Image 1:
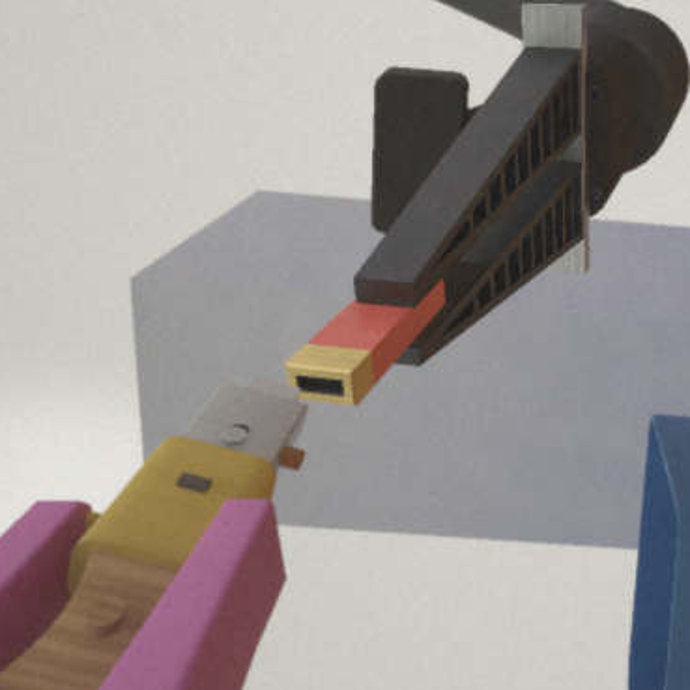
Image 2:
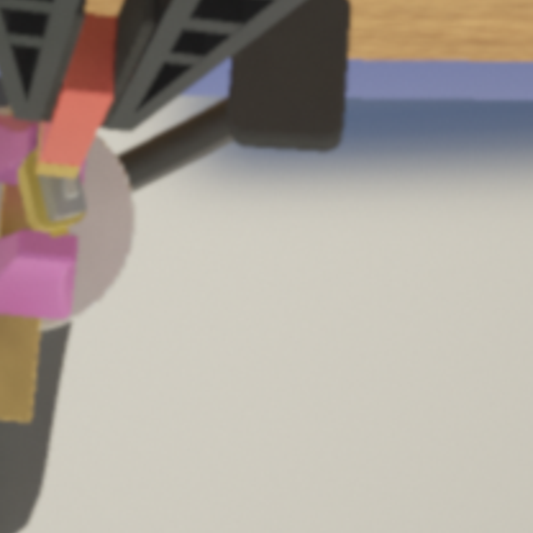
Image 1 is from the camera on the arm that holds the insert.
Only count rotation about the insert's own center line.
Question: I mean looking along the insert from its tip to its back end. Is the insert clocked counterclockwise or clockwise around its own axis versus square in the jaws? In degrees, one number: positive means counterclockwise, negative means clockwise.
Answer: 19
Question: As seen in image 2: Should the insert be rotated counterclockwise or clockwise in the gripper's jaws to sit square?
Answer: clockwise
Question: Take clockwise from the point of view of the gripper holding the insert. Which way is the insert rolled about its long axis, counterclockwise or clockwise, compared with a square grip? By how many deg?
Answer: 19° clockwise
